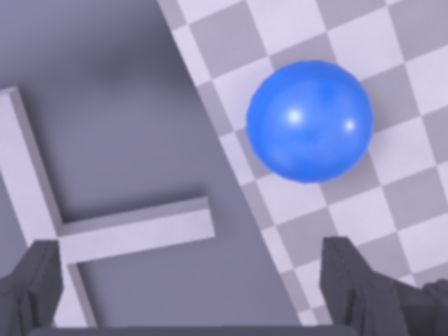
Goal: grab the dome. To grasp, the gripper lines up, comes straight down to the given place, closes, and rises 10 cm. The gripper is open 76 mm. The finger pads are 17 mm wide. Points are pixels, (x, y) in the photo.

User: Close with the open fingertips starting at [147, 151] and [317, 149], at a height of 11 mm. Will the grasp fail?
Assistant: Yes.
